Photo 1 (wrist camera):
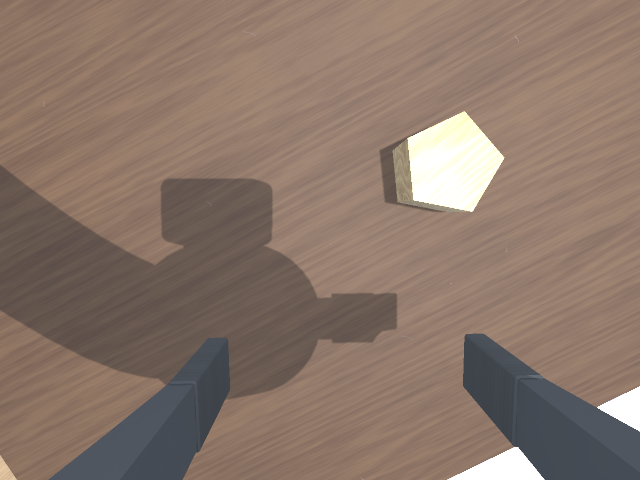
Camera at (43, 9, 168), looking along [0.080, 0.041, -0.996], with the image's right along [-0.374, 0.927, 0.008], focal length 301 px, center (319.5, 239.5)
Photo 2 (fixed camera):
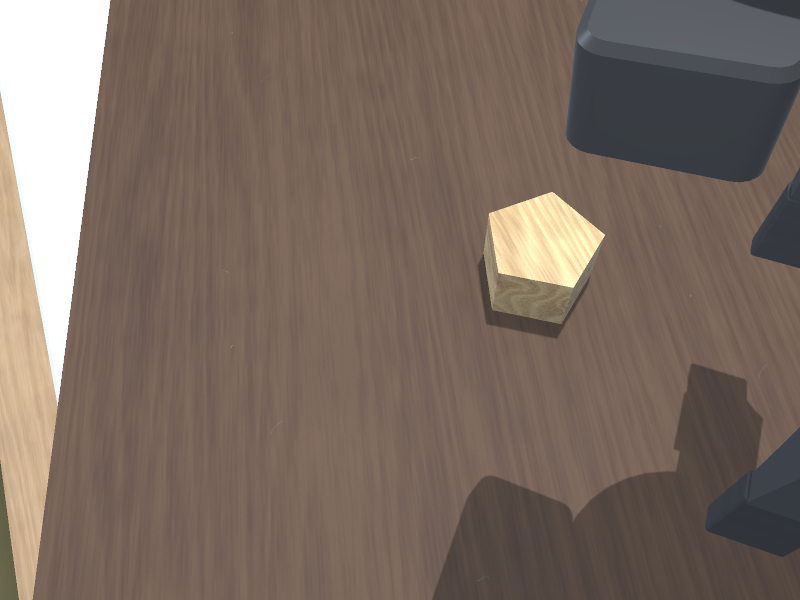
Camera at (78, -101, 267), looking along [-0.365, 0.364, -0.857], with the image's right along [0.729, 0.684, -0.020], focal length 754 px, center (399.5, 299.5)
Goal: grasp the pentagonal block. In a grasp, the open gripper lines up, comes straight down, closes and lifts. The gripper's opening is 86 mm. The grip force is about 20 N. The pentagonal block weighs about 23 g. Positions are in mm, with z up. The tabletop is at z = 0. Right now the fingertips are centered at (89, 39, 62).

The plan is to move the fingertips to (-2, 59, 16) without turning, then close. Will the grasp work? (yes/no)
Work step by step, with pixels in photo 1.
Open fingertips: (359, 168) and (531, 166)
Their height above the table: 16 mm
Way in: clear.
The fingers overlap it by 11 mm from their tips.
Width at the pads: 44 mm
Once gripped, the pads press on it head-on.
Weight: about 23 g
Center of mass: (440, 168), 1 mm horizontally from the middle of where it's gripped
The pads can hold that.
Answer: yes
